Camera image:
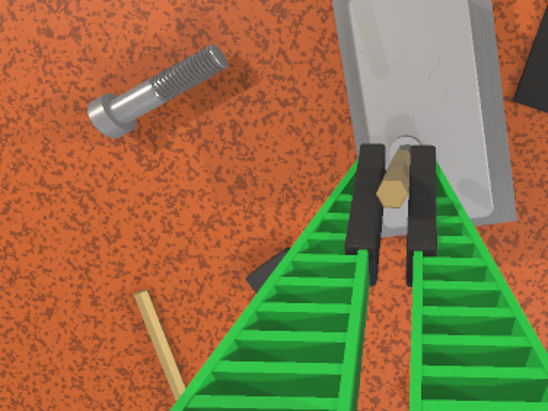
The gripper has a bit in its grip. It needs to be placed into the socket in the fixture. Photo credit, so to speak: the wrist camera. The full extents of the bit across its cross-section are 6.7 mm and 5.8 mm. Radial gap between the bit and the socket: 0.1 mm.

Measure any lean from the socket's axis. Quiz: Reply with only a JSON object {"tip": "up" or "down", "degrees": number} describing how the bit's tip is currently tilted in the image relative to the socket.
{"tip": "down", "degrees": 2}
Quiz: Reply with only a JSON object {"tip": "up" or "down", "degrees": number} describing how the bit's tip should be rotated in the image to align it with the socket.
{"tip": "up", "degrees": 2}
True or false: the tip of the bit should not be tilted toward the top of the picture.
False
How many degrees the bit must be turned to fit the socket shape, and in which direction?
10° counterclockwise
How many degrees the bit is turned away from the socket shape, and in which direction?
10° clockwise
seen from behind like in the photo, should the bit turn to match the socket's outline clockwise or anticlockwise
anticlockwise
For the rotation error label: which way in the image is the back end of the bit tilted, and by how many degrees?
Right, 4°
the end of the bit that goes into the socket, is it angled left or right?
left
